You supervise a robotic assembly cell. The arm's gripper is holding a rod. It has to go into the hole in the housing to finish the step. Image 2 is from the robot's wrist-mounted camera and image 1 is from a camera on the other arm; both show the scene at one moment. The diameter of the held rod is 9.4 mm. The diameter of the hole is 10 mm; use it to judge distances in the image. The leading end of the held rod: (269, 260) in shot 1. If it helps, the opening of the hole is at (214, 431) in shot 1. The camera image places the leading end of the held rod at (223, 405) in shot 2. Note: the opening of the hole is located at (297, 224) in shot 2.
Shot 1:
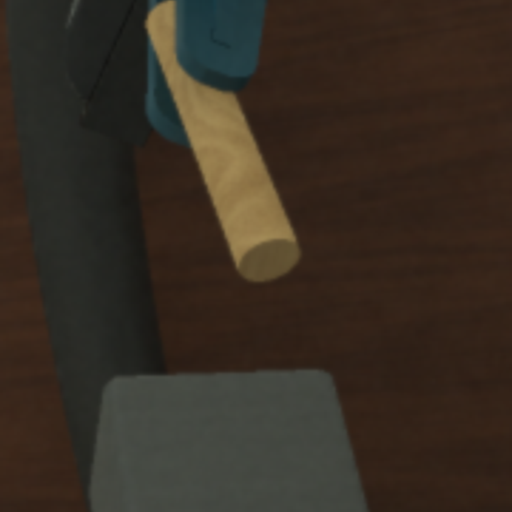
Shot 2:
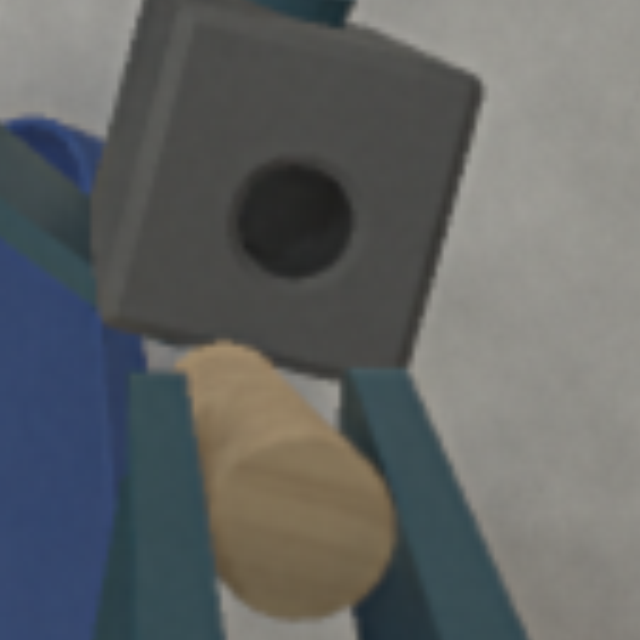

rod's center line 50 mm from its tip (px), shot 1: (182, 43)
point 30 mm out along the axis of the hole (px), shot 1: (181, 264)
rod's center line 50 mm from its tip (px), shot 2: (288, 509)
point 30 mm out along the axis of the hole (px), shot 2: (342, 286)
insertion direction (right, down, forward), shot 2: [0.00, 0.02, 1.00]
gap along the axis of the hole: 25.6 mm
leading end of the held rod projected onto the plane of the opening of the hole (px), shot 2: (200, 338)
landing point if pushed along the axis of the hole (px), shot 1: (306, 403)

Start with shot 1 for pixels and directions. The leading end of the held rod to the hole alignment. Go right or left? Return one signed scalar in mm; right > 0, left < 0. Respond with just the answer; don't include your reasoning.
-12.7

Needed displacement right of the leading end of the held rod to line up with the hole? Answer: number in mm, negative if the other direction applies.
-12.7

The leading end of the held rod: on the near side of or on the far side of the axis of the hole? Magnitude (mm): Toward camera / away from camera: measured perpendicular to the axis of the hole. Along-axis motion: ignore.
near side, 1.6 mm

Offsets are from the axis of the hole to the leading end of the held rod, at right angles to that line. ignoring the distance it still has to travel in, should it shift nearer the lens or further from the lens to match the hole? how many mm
further from the lens, 1.6 mm

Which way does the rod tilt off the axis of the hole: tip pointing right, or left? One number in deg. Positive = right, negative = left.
5

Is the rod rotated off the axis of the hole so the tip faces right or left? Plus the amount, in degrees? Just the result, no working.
right, 5 degrees

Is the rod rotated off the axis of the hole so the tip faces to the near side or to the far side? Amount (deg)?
far side, 4 degrees

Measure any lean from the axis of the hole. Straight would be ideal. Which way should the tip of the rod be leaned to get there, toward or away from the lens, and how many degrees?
Toward the lens, 4°
